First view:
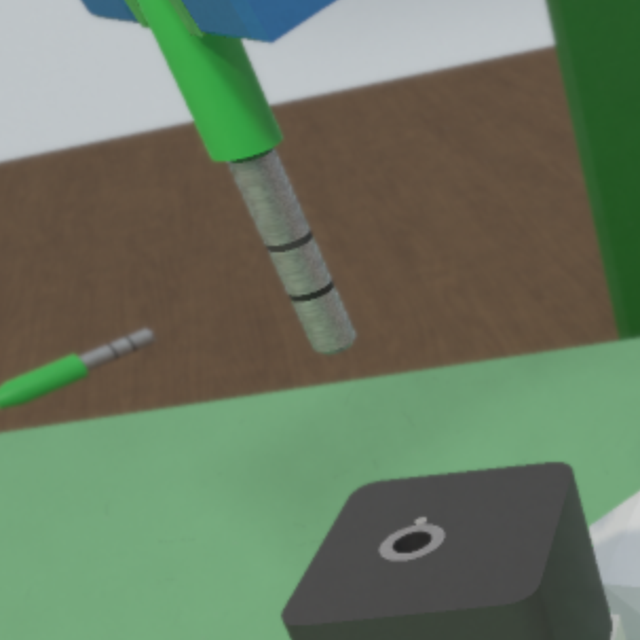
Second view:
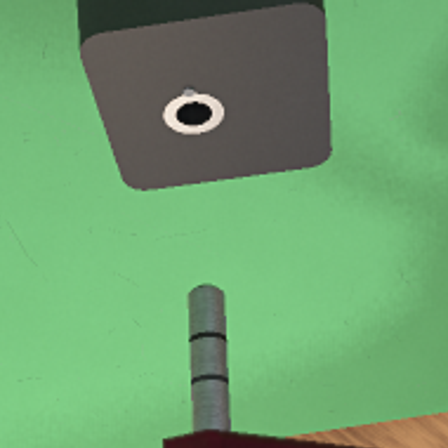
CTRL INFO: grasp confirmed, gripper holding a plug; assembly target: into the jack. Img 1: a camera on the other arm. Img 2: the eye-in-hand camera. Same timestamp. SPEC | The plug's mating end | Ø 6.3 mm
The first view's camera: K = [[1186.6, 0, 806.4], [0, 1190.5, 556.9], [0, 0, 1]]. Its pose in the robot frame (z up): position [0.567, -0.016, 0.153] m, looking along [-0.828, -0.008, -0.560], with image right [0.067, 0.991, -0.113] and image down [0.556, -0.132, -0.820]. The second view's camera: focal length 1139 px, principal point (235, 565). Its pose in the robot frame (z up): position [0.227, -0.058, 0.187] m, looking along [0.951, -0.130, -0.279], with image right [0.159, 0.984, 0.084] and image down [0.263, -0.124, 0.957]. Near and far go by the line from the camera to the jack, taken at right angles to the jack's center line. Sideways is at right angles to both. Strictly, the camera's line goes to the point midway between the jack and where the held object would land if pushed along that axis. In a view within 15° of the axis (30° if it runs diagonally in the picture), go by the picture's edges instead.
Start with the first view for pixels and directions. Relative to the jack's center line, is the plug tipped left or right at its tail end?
left
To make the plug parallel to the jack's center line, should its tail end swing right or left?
right
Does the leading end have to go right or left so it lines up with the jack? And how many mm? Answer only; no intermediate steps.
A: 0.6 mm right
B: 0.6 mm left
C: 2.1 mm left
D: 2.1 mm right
A
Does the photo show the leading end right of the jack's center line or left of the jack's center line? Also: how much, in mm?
0.6 mm left
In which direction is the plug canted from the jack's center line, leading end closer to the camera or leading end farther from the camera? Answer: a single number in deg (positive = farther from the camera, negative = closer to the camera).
+2
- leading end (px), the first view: (337, 346)
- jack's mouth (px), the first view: (412, 542)
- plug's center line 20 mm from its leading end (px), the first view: (279, 218)
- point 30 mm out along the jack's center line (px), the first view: (352, 377)
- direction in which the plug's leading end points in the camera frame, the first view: [0.16, 0.78, 0.61]
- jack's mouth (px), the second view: (193, 113)
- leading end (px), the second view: (205, 290)
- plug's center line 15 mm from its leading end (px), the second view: (209, 372)
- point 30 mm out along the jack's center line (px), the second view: (206, 261)
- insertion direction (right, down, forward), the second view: [-0.08, -0.96, 0.28]
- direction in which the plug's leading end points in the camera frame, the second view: [-0.04, -0.98, 0.21]
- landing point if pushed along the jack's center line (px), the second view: (190, 115)
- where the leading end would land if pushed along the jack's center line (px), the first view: (408, 543)
